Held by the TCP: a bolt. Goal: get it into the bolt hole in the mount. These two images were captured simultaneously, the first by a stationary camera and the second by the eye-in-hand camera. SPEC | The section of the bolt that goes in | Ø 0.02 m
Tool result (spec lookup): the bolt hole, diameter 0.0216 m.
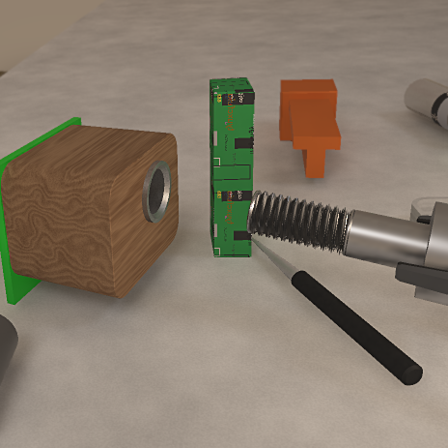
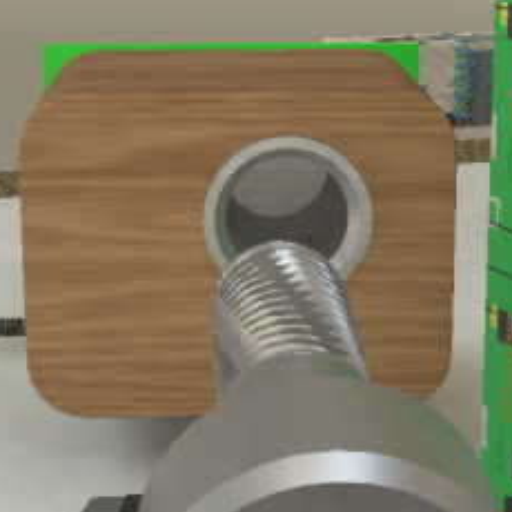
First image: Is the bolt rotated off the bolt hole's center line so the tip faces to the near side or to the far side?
near side

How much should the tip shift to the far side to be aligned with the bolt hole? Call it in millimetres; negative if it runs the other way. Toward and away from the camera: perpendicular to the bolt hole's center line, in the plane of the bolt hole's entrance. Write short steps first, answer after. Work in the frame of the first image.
The first image: tip at (252, 211), bolt hole at (159, 191)
The second image: tip at (279, 302), bolt hole at (288, 220)
Let g be the gap along the axis, d the offset away from the first image's camera, and s the offset downward in the first image
s ≈ 2.7 mm
In the first image it looks 40.7 mm out along the axis: 0.93 g + 0.37 d = 40.7
In the second image it looks -4.0 mm across the axis (right is positive): 0.78 d - 0.62 s = -4.0
Solving: g = 44.9 mm, d = -3.0 mm
Answer: 3.0

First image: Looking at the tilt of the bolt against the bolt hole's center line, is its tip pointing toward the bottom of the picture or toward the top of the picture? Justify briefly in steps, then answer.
Tip at (252, 211)
50 mm back along its center line: (378, 239)
If it were straight, that would be at (379, 229)
The difference has a component of 9.6 px toward the bottom of the picture
At about 2.52 px/mm, that's 9.6 / 2.52 = 3.8 mm
Its back end leans asin(3.8 / 50) = 4° that way, so its tip points toward the top of the picture
Answer: up

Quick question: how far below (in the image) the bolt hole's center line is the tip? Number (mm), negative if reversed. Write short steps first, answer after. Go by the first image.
Tip at (252, 211), bolt hole at (159, 191)
Gap along the axis ≈ 44.9 mm
Pushed straight in, it lands at (156, 197)
Its miss has a component of 5.8 px toward the bottom of the picture
Scale that way ≈ 2.13 px/mm
Offset = 5.8 / 2.13 = 2.7 mm
Answer: 2.7
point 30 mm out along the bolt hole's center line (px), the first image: (221, 200)
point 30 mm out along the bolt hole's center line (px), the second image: (299, 266)
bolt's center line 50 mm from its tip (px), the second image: (305, 465)
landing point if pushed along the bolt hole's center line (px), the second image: (266, 227)

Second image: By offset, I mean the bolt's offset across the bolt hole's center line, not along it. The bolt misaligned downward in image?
Yes
